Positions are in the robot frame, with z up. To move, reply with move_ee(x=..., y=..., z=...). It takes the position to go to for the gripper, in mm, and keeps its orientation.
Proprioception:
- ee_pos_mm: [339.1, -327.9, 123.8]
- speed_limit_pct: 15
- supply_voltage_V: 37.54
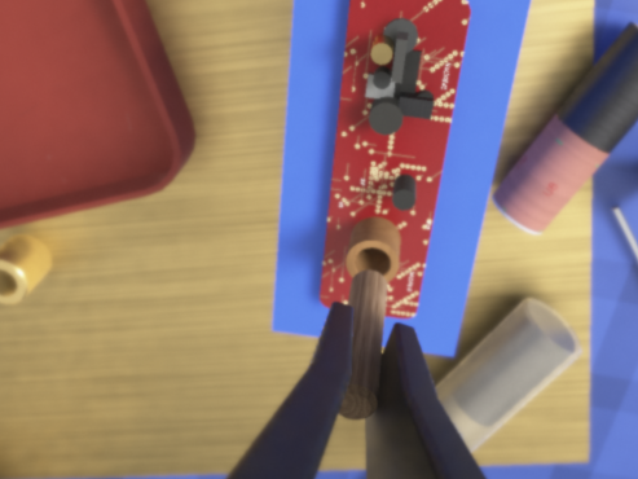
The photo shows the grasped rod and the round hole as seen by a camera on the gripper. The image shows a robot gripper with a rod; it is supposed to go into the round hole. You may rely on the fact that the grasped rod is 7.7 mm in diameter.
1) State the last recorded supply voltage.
37.54 V

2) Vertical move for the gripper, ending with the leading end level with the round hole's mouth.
move_ee(x=339.1, y=-327.9, z=115.9)

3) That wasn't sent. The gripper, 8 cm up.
move_ee(x=339.1, y=-327.9, z=203.8)
